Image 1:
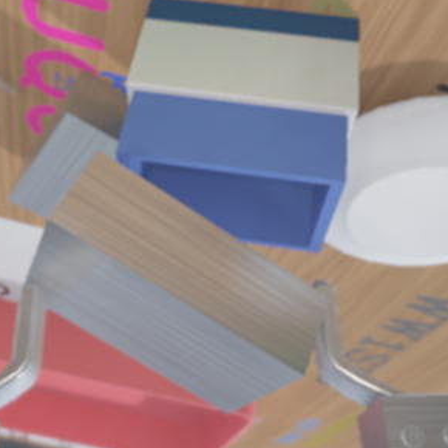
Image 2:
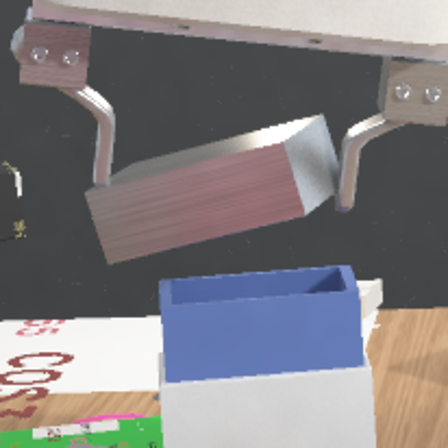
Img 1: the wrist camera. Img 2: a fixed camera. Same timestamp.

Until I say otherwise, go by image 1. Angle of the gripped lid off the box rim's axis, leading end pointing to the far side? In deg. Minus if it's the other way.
4
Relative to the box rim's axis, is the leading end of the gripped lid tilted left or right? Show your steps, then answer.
Leading end at (186, 261)
20 mm back along its center line: (151, 328)
If it were straight, that would be at (172, 337)
The difference has a component of 21.6 px left
At about 4.6 px/mm, that's 21.6 / 4.6 = 4.7 mm
Its tail end leans asin(4.7 / 20) = 14° that way, so its leading end points right
So: Right
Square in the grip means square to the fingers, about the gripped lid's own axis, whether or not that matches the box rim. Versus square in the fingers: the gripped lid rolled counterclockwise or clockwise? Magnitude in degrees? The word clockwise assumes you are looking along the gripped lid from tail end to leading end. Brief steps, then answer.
Across its leading end, its midline runs from (79, 194) to (288, 324)
Square in the fingers, that would run from (77, 225) to (307, 300)
So it's rolled about 24° clockwise
So: 24° clockwise
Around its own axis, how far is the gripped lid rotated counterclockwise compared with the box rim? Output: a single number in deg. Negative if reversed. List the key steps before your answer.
Across its leading end, its midline runs from (79, 194) to (288, 324)
Matched to the box rim, that would run from (76, 223) to (306, 302)
So it's rolled about 22° clockwise
So: -22
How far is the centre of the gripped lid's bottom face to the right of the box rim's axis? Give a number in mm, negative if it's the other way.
-6.8
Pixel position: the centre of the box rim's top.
(225, 206)
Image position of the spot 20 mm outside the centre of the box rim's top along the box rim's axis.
(214, 274)
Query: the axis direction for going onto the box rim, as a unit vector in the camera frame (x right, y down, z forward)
[0.16, -0.85, 0.50]
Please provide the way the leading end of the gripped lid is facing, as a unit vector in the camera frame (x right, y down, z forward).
[0.38, -0.75, 0.54]
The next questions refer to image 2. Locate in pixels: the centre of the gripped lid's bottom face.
(228, 224)
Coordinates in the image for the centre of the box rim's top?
(257, 285)
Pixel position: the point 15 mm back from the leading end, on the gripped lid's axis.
(211, 172)
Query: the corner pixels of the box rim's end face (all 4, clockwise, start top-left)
(158, 280), (350, 264), (359, 291), (160, 307)
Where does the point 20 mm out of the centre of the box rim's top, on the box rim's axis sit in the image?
(252, 214)
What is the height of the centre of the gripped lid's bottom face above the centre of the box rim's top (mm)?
17.6
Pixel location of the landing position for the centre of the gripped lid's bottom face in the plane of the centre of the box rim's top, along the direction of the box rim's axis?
(232, 287)
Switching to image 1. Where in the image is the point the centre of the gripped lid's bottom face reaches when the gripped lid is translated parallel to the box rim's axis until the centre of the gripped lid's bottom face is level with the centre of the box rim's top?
(197, 202)
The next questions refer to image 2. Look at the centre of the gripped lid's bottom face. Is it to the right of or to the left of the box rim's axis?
Left
